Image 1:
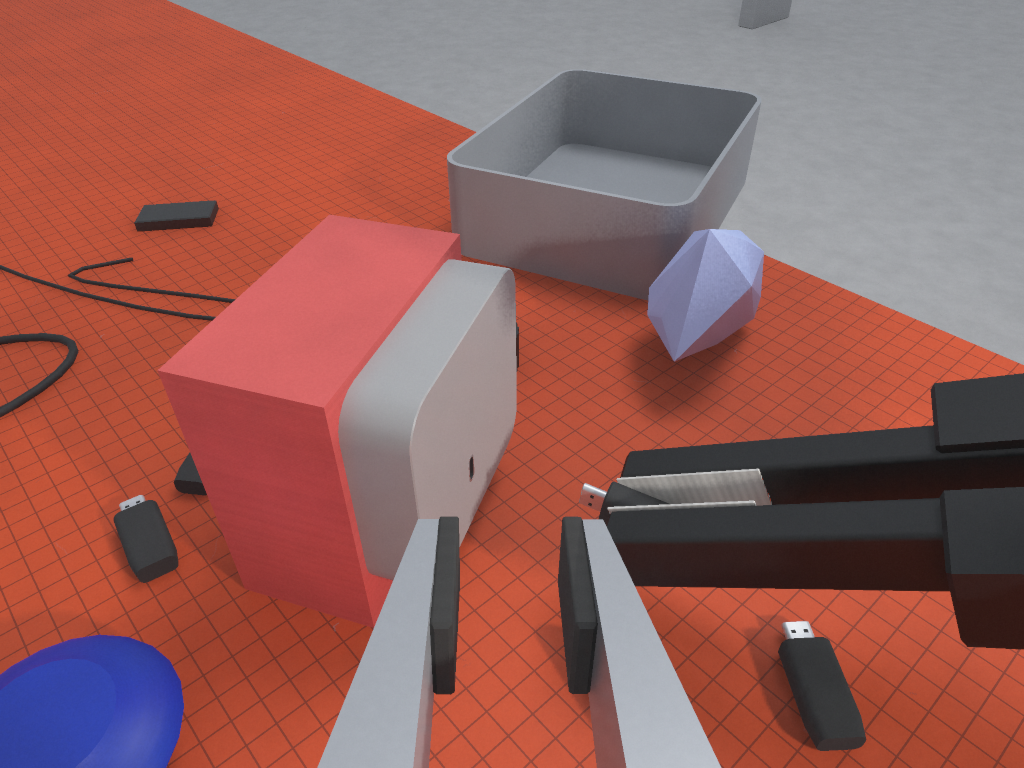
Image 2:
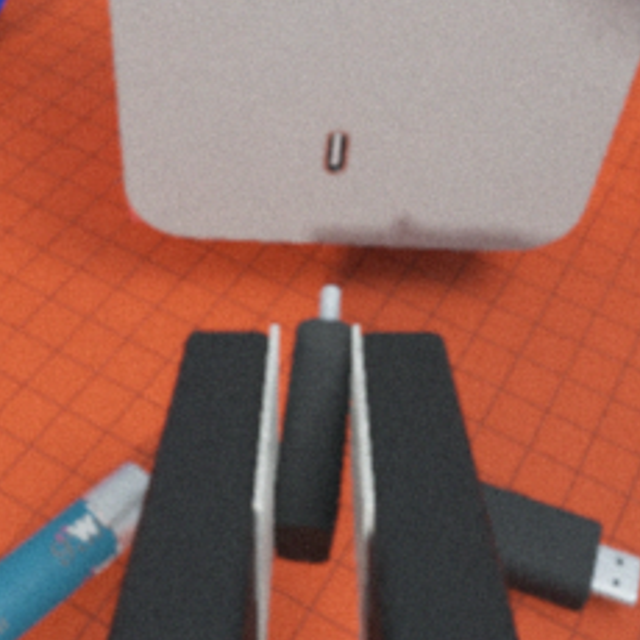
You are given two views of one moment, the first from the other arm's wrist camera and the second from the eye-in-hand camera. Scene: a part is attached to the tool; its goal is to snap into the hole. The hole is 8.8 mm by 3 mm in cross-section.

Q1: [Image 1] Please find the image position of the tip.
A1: x=581, y=492
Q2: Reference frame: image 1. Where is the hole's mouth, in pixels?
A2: x=471, y=468
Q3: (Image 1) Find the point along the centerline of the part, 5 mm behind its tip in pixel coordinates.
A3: x=598, y=499
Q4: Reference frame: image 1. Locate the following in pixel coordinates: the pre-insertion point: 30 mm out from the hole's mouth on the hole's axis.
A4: x=568, y=490
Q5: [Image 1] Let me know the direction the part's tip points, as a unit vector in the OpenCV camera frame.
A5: [-0.90, -0.35, 0.25]
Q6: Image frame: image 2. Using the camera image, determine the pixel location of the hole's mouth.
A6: x=336, y=152
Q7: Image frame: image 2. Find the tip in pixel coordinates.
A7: x=331, y=302
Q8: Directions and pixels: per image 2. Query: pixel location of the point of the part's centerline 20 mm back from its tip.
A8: x=315, y=430
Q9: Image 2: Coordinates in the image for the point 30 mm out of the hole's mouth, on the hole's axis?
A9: x=341, y=290
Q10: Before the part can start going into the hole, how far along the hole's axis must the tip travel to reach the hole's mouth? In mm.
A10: 34.3 mm
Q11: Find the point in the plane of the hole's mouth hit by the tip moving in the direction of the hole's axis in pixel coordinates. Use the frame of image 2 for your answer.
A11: x=327, y=140
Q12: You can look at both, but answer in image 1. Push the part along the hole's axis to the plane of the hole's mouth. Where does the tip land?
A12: x=468, y=466
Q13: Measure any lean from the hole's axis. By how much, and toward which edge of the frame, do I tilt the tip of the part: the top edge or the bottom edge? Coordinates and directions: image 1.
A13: 9° toward the bottom edge
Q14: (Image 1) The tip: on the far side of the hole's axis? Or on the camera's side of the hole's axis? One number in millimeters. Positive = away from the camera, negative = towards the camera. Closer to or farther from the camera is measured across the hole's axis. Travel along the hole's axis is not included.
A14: -3.0
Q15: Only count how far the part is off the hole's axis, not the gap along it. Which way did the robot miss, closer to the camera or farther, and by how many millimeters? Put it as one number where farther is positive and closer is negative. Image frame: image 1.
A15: -3.0 mm
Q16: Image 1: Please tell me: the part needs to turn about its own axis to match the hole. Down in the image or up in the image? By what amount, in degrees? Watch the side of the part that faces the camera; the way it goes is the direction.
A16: 4 deg up
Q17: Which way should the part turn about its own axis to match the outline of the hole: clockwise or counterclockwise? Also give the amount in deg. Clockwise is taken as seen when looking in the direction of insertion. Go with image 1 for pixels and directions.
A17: 4 deg clockwise
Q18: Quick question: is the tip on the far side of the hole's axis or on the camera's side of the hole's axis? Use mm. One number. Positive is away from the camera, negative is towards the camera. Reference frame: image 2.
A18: -2.6
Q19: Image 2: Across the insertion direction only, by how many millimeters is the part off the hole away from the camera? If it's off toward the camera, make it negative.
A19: -2.6 mm
